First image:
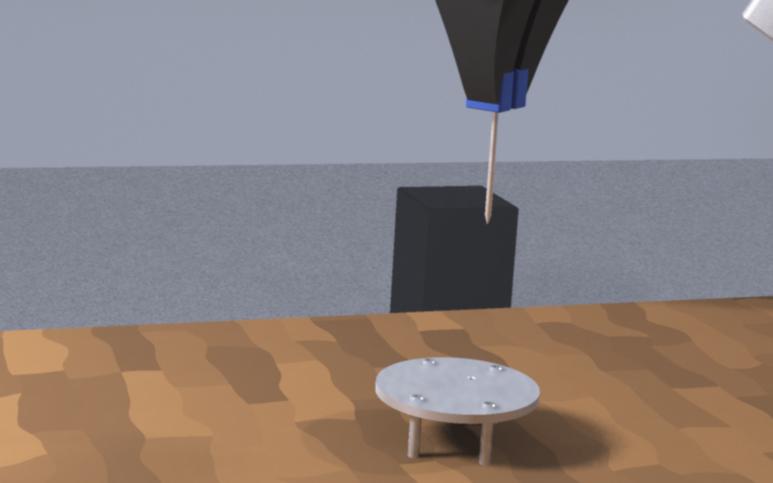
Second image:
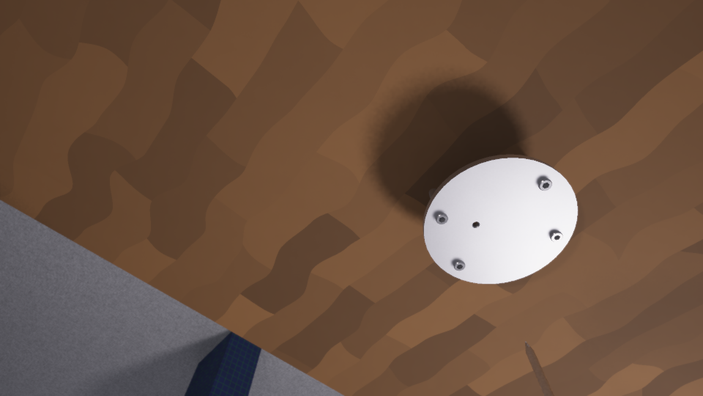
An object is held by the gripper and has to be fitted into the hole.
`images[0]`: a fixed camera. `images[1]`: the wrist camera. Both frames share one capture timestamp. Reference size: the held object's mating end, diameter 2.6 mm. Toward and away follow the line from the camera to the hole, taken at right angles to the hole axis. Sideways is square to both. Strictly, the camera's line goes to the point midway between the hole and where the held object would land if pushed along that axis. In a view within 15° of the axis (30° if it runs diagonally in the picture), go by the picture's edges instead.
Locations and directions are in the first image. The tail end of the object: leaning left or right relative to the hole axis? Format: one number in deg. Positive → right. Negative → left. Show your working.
Leading end at (487, 223)
30 mm back along its center line: (492, 156)
If it were straight, that would be at (492, 156)
The difference has a component of 0.0 px right
At about 2.3 px/mm, that's 0.0 / 2.3 = 0.0 mm
Its tail end leans asin(0.0 / 30) = 0° that way
=> 0

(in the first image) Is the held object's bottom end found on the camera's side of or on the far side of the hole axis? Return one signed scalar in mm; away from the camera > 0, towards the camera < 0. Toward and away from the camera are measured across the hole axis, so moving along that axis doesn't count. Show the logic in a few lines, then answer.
The first image: leading end at (487, 223), hole at (471, 378)
The second image: leading end at (525, 341), hole at (475, 224)
Let g be the gap along the axis, d the offset away from the first image's camera, and s the offset to the right in the first image
s ≈ 2.1 mm
In the first image it looks 68.1 mm out along the axis: 0.94 g + 0.34 d = 68.1
In the second image it looks -0.8 mm across the axis (right is positive): -1.0 d + 0.03 s = -0.8
Solving: g = 72.1 mm, d = 0.9 mm
=> 0.9
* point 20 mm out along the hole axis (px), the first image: (474, 336)
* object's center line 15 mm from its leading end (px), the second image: (543, 383)
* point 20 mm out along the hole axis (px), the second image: (487, 249)
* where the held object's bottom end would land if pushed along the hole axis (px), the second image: (472, 222)
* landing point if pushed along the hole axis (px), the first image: (475, 377)
